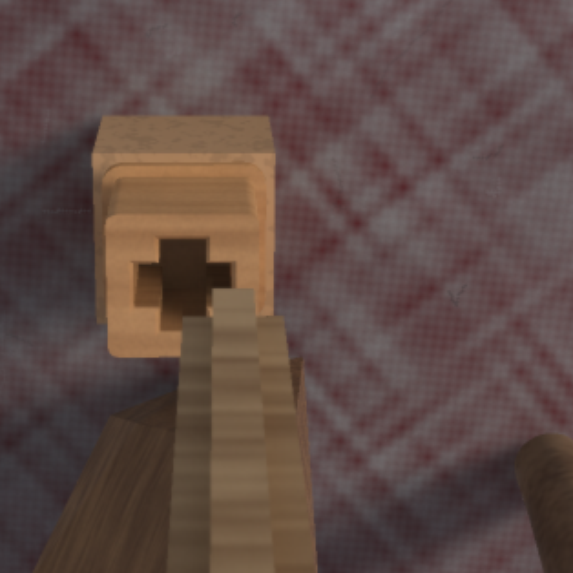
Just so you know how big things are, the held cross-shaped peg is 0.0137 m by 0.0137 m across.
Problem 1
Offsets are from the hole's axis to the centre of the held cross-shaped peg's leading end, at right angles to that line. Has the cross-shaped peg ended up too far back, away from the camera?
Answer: No
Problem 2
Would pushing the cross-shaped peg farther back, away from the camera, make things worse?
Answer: No
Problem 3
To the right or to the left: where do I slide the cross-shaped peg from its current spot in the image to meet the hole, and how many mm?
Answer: To the left, 7 mm
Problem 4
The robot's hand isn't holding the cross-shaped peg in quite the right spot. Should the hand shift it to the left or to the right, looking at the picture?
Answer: It should shift it to the left.
